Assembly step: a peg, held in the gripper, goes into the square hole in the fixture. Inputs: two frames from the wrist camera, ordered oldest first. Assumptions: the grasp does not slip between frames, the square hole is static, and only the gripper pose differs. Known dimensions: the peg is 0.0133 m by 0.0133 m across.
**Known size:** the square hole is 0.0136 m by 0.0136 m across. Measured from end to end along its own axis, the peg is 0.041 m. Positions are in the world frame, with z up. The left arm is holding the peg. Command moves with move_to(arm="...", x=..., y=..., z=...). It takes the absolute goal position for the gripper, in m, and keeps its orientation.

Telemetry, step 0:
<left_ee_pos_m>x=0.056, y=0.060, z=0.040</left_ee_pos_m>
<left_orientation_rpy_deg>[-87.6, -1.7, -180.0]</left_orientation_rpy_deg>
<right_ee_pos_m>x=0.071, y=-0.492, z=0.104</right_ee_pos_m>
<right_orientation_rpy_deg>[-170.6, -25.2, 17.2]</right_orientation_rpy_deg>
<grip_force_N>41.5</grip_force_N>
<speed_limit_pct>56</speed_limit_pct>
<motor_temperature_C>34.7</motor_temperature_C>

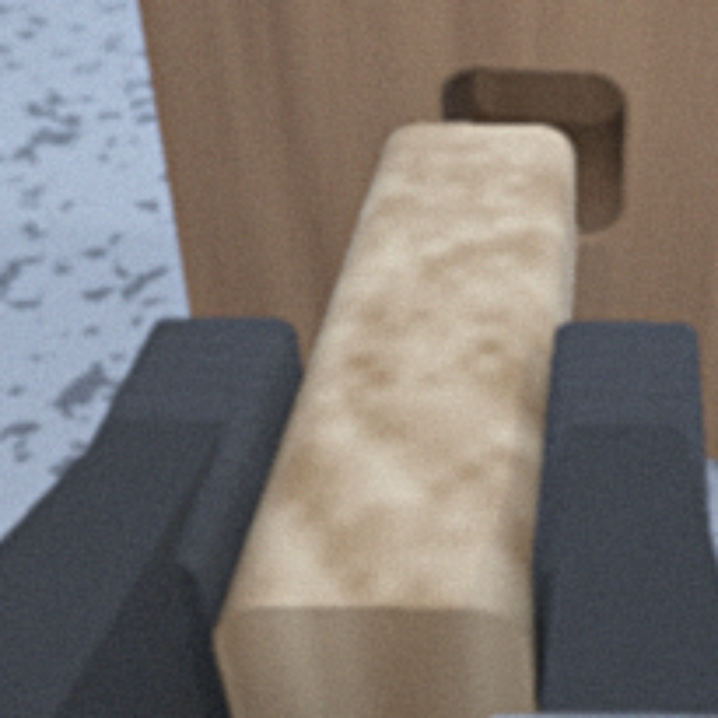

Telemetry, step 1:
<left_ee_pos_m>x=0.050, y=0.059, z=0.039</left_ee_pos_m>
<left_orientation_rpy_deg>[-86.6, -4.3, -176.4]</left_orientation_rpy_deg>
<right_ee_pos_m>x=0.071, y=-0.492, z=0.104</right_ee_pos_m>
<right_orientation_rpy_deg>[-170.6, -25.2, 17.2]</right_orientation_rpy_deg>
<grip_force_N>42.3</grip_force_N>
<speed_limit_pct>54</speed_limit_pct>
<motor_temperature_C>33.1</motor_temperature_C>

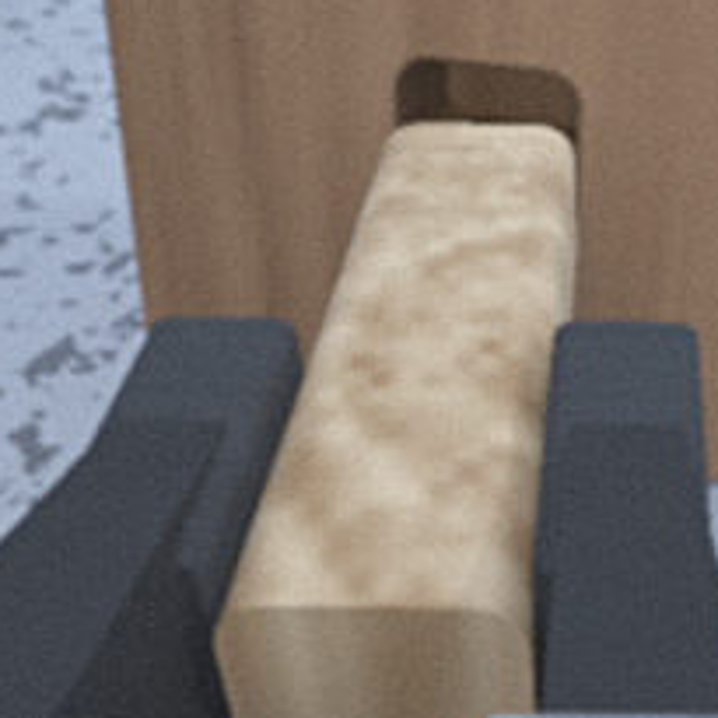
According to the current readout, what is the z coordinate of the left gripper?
0.039 m
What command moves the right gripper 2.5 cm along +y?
move_to(arm="right", x=0.071, y=-0.467, z=0.104)
